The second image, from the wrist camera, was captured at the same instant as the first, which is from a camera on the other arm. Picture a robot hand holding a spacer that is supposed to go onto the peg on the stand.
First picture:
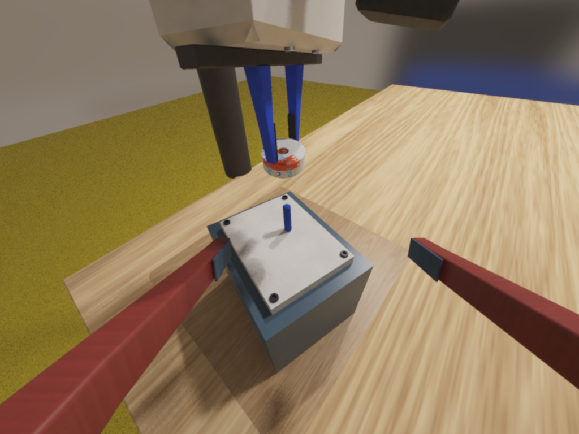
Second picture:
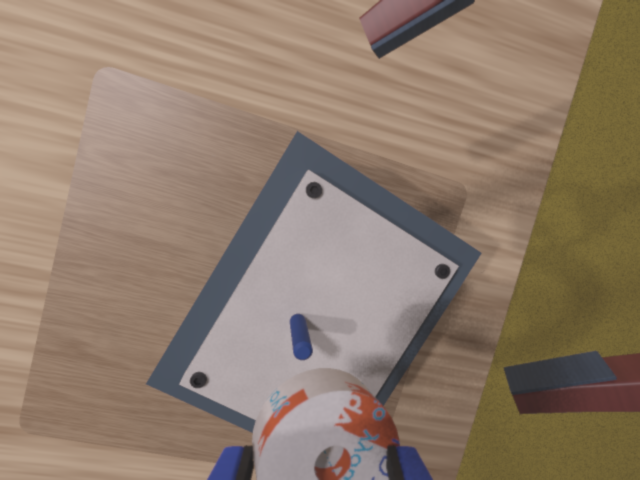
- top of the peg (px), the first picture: (286, 205)
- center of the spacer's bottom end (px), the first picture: (283, 164)
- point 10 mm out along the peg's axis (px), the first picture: (285, 195)
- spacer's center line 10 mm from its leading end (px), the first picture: (283, 152)
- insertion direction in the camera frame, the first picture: [0.04, 0.72, 0.69]
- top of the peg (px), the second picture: (303, 352)
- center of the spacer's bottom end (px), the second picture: (317, 430)
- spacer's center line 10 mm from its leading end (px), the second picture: (331, 462)
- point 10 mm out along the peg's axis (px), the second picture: (306, 368)
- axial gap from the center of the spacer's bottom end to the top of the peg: 36.5 mm
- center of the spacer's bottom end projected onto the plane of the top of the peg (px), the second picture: (303, 352)
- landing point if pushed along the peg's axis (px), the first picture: (286, 205)
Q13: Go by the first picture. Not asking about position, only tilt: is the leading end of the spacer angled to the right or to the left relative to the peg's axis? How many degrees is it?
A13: 0 degrees
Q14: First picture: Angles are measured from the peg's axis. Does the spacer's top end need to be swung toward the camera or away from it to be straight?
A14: The top end needs to be swung away from the camera.
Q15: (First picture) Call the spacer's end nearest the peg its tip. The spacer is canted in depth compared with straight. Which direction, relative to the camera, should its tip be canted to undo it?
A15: Toward the camera
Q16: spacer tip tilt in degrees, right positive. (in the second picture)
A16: -9
